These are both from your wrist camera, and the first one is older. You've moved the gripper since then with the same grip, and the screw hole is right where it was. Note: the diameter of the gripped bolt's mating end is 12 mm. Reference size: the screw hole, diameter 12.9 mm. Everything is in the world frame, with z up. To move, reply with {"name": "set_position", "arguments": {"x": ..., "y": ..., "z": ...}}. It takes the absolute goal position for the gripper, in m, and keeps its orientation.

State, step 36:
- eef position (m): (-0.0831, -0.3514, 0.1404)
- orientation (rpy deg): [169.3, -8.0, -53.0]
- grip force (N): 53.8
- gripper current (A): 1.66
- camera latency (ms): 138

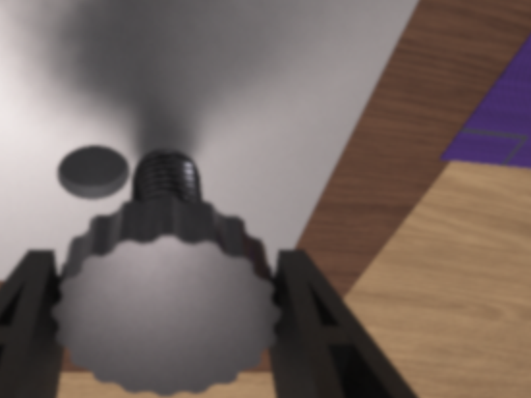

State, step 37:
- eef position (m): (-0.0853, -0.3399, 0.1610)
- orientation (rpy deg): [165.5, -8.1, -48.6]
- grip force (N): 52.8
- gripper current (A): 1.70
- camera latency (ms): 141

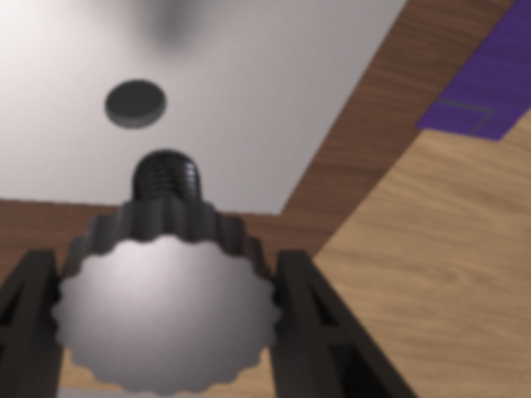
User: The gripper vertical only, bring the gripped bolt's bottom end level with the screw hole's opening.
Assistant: {"name": "set_position", "arguments": {"x": -0.0853, "y": -0.3399, "z": 0.1357}}
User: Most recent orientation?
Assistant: [165.5, -8.1, -48.6]
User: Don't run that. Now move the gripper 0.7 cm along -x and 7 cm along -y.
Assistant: {"name": "set_position", "arguments": {"x": -0.0923, "y": -0.4099, "z": 0.1610}}
